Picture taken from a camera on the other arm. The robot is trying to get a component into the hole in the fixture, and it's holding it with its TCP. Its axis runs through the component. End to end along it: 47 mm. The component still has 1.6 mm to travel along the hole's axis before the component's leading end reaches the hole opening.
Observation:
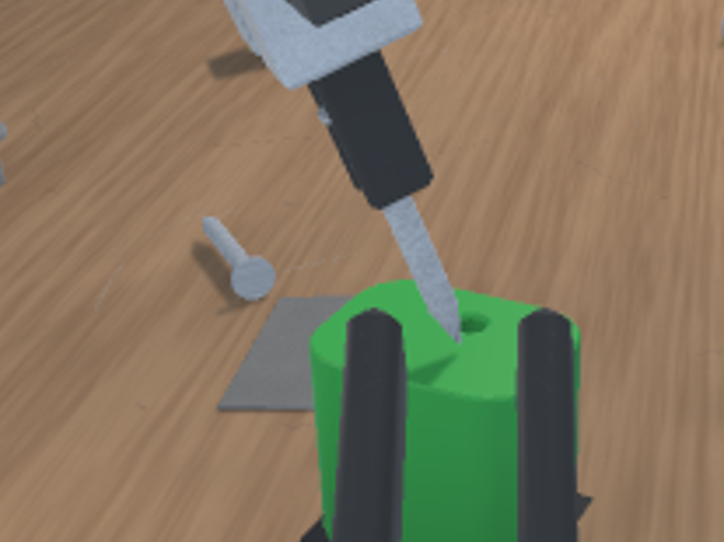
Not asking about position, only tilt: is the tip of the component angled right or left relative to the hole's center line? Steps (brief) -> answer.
Tip at (459, 342)
20 mm back along its center line: (415, 244)
If it were straight, that would be at (457, 235)
The difference has a component of 41.7 px left
At about 6.18 px/mm, that's 41.7 / 6.18 = 6.7 mm
Its tail end leans asin(6.7 / 20) = 20° that way, so its tip points right
=> right
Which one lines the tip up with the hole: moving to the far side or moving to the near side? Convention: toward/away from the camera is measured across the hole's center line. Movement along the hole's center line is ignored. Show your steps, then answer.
Tip at (459, 342), hole at (470, 322)
Gap along the axis ≈ 1.6 mm
Pushed straight in, it lands at (459, 350)
Its miss has a component of 27.6 px to the near side
Scale that way ≈ 2.9 px/mm
Offset = 27.6 / 2.9 = 9.5 mm
=> far side
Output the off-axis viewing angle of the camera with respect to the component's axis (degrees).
61
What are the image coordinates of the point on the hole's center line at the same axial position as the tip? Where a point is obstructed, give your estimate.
(469, 314)
